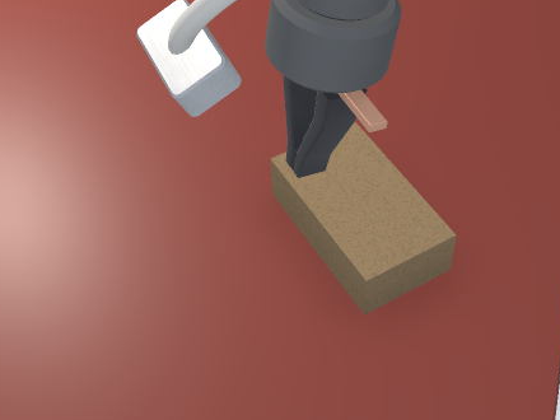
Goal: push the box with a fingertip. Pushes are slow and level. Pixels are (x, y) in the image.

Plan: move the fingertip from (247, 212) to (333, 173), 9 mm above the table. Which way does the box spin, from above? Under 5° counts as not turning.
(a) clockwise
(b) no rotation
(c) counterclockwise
a
